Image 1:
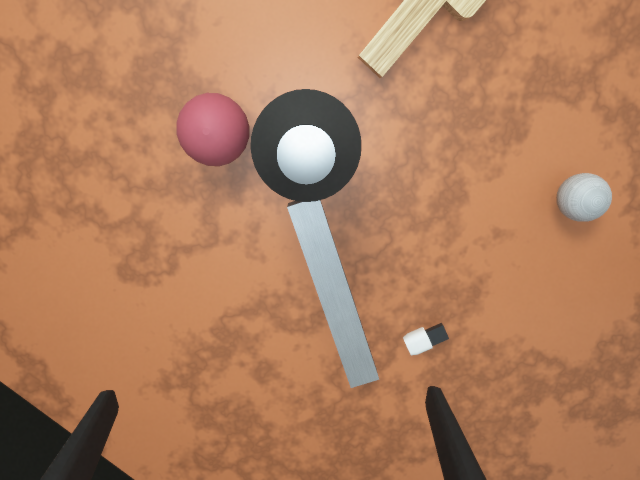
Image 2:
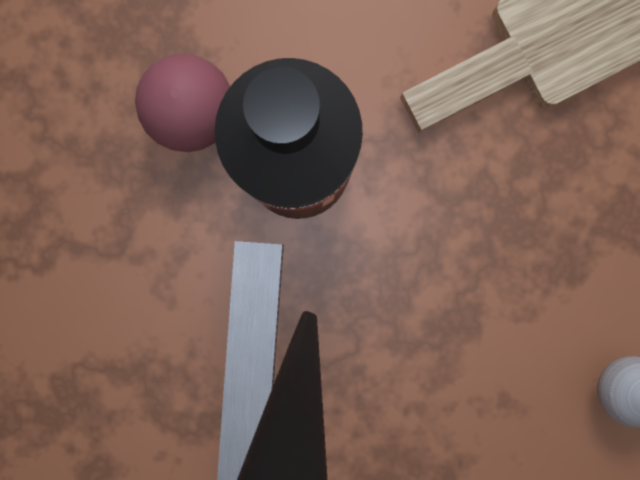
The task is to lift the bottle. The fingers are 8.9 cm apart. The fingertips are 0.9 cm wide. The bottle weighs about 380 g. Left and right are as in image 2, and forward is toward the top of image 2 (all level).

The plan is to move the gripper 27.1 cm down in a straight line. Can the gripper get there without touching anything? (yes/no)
no
